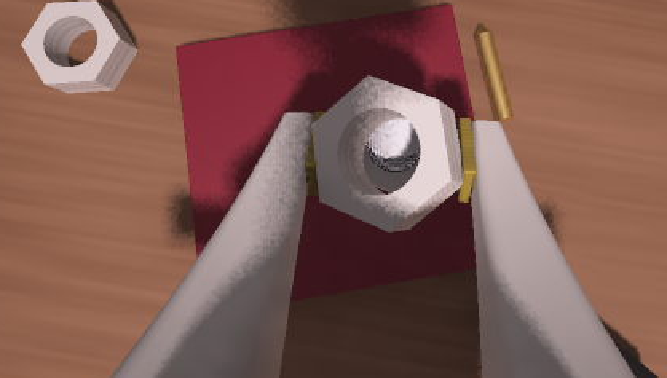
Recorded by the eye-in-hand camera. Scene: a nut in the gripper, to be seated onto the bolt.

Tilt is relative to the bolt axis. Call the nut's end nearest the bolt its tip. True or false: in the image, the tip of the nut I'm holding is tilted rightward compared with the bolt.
True

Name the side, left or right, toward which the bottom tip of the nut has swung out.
right

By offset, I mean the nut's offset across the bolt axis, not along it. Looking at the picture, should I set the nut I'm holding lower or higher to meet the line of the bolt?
higher

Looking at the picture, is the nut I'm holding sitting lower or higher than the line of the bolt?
lower
